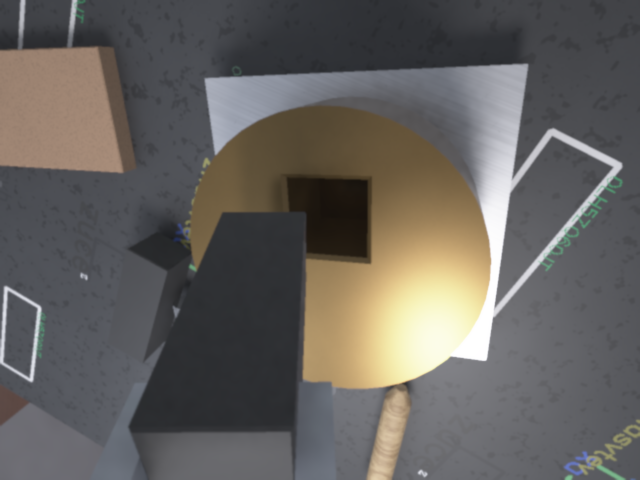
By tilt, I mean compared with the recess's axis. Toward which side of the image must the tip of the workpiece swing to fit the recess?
Right

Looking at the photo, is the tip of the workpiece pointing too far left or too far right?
It's pointing too far left.

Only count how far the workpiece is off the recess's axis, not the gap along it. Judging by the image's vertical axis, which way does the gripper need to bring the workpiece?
Up

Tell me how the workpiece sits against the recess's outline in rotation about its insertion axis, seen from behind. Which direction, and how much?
Clockwise, 4 degrees

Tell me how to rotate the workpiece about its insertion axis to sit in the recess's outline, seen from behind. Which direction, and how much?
Counterclockwise, 4 degrees

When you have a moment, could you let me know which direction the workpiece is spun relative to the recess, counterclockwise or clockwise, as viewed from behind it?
Clockwise

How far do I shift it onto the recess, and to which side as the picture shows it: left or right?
18.0 mm to the right

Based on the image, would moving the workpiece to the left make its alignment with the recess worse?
Yes

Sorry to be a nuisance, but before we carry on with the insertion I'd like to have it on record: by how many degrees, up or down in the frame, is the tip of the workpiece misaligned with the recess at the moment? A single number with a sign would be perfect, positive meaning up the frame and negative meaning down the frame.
+8°

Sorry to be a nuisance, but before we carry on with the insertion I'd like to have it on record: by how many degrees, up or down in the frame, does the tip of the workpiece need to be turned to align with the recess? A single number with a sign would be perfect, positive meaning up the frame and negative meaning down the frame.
-8°

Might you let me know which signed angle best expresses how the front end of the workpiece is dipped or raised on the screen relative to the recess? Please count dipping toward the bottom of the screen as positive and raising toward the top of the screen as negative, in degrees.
-8°
